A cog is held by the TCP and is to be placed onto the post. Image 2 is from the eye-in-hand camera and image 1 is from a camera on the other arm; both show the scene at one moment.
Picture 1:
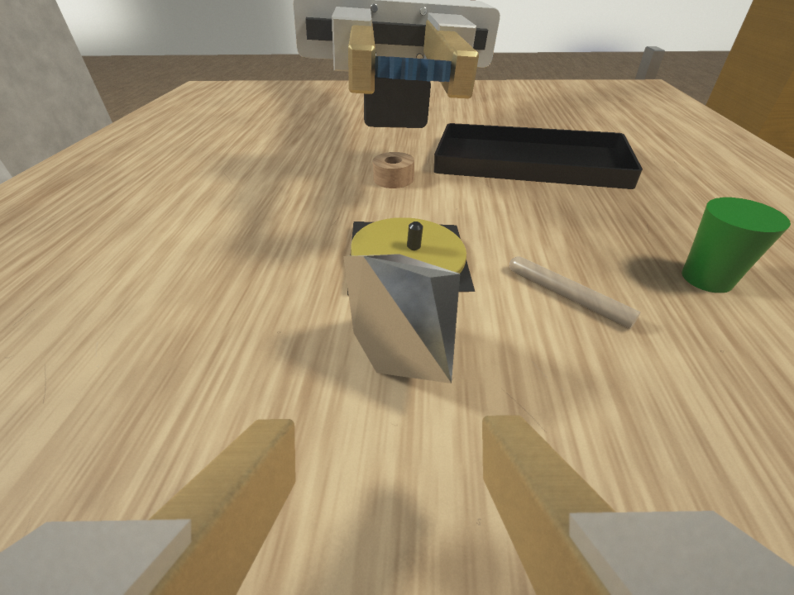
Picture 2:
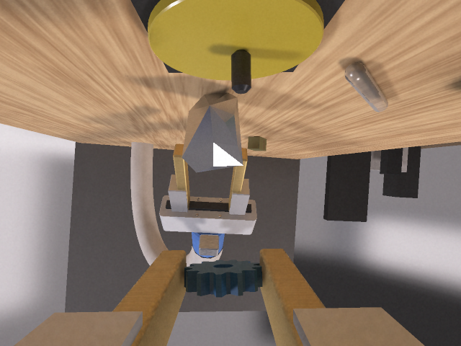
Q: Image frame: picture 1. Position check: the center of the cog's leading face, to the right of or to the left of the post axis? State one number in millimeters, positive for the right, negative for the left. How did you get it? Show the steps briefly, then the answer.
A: Leading end at [411, 78], post at [416, 223]
Gap along the axis ≈ 84.6 mm
Pushed straight on, it lands at [400, 224]
Its miss has a component of 15.4 px to the left
Scale that way ≈ 1.56 px/mm
Offset = 15.4 / 1.56 = 9.9 mm
Answer: -9.9
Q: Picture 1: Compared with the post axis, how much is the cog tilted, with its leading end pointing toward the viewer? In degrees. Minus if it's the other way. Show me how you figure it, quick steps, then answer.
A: If it were straight, the cog would be seen about 78° from end-on
It's seen about 88° from end-on
Its tail end leans 88 - 78 = 10° away from the viewer, so its leading end points toward the viewer
Answer: 10
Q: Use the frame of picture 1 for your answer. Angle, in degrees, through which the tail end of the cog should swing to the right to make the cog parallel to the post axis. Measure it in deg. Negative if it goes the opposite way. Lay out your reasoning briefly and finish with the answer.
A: Leading end at [411, 78]
10 mm back along its center line: [413, 56]
If it were straight, that would be at [413, 56]
The difference has a component of 0.3 px to the left
At about 2.04 px/mm, that's 0.3 / 2.04 = 0.1 mm
Its tail end leans asin(0.1 / 10) = 1° that way, so its leading end points to the right
Answer: 1
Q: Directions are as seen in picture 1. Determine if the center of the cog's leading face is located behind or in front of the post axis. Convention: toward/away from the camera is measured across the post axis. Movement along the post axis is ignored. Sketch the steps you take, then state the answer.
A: Picture 1: leading end at [411, 78], post at [416, 223]
Picture 2: leading end at [223, 265], post at [241, 92]
Let g be the gap along the axis, d the offset away from picture 1's camera, and s the offset to the right in picture 1
s ≈ -9.9 mm
In picture 1 it looks 71.2 mm out along the axis: 0.86 g + 0.51 d + 0.01 s = 71.2
In picture 2 it looks 80.9 mm out along the axis: 0.95 g - 0.3 d + 0.06 s = 80.9
Solving: g = 84.8 mm, d = -3.2 mm
Answer: In front
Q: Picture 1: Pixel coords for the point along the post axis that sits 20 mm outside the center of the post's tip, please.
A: [419, 195]
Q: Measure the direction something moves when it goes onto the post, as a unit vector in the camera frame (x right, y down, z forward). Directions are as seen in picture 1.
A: [-0.06, 0.76, 0.65]
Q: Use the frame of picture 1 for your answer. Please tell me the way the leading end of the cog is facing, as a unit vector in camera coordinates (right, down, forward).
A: [-0.06, 0.87, 0.49]
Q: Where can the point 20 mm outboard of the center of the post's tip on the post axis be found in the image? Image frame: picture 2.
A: [242, 133]
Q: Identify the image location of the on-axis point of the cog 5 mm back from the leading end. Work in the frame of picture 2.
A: [223, 276]
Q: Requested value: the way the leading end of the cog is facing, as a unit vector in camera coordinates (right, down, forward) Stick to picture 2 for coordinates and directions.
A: [-0.03, -0.98, 0.18]
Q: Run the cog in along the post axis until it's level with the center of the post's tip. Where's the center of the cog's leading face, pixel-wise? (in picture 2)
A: [220, 93]
